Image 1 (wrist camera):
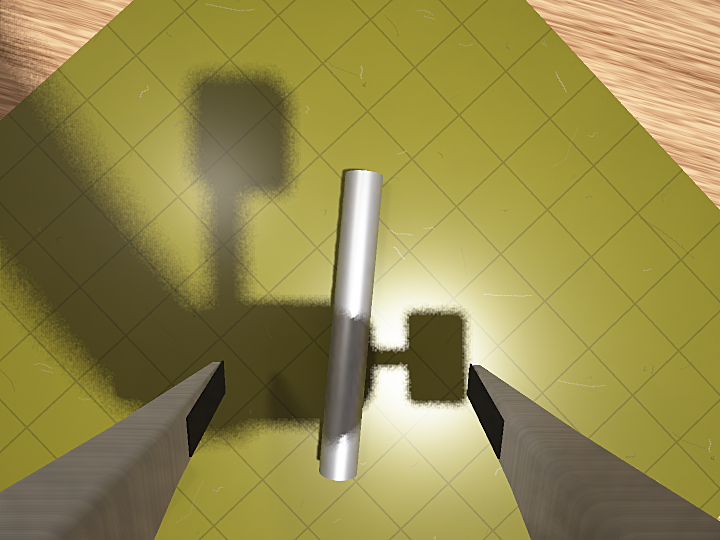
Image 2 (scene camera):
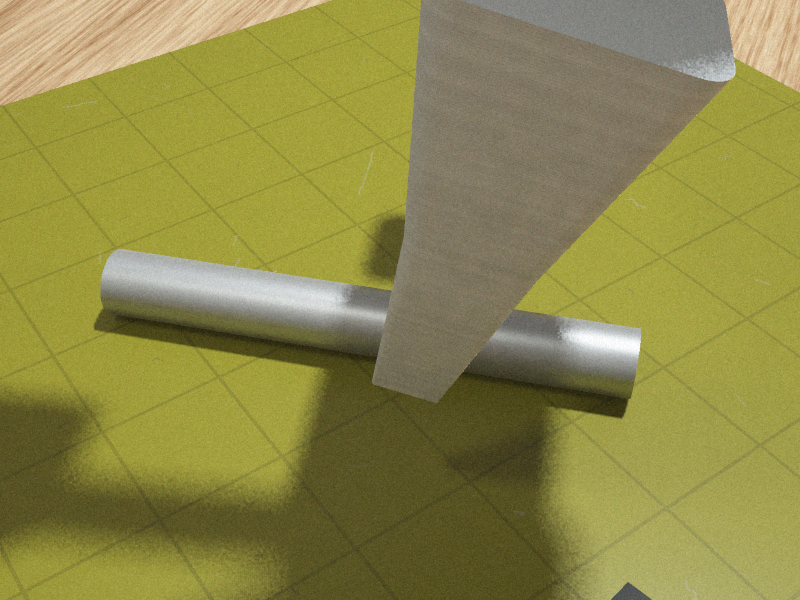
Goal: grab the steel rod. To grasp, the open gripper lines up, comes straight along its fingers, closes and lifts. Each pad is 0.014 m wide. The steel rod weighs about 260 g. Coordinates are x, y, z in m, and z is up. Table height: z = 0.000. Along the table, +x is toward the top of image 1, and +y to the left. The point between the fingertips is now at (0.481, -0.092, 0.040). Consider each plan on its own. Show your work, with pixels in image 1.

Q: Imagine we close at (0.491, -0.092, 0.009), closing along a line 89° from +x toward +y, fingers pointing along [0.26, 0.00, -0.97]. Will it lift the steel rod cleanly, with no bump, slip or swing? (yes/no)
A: Open fingertips: (244, 340) and (450, 342)
Their height above the table: 0.009 m
Way in: clear.
The fingers overlap it by 0.010 m from their tips.
Width at the pads: 0.017 m
Once gripped, the pads press on it about 5° from head-on.
Weight: about 260 g
Center of mass: (351, 322)
The pads can hold that.
Answer: yes

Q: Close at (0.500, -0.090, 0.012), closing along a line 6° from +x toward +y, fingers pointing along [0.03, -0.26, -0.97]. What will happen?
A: Open fingertips: (333, 218) and (354, 426)
Their height above the table: 0.012 m
Way in: a finger hits the steel rod at (337, 436).
Answer: A finger hits the steel rod on the way in.
